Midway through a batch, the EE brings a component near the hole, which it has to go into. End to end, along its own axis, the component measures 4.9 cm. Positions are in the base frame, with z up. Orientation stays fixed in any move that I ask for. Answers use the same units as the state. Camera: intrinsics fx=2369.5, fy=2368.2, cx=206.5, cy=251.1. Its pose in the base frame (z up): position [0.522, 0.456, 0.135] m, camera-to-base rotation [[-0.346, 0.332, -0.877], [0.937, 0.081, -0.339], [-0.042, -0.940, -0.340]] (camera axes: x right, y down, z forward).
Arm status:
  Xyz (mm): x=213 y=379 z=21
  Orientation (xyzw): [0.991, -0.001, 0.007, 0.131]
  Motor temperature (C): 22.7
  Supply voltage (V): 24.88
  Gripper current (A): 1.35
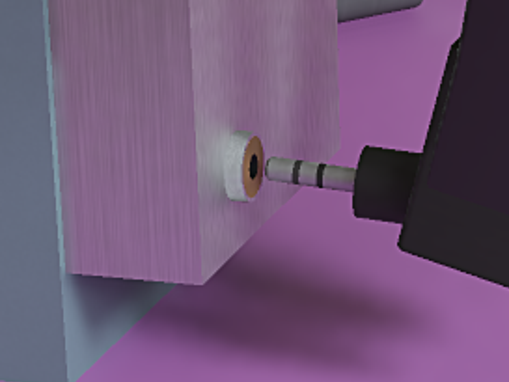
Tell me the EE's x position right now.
213
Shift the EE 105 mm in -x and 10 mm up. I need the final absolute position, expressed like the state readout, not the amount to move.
x=108 y=379 z=31
